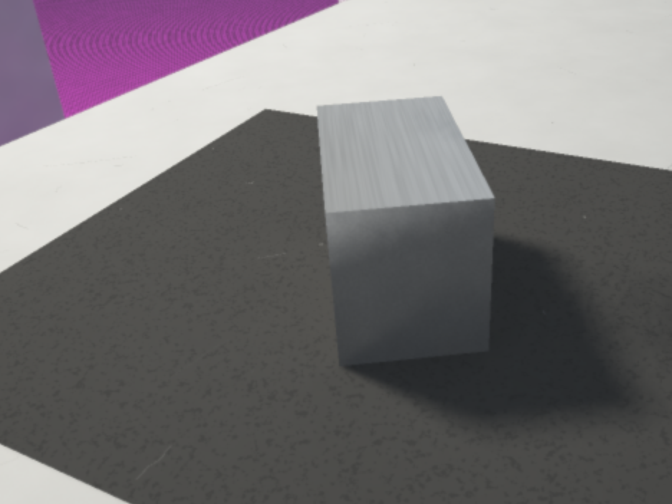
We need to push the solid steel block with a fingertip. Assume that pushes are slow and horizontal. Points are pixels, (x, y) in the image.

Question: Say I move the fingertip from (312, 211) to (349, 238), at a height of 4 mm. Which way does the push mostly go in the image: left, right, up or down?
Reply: right

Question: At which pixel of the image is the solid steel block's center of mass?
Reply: (395, 218)

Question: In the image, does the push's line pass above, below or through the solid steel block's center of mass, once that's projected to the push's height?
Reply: Through it

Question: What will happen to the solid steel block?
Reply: It slides along with almost no turn.
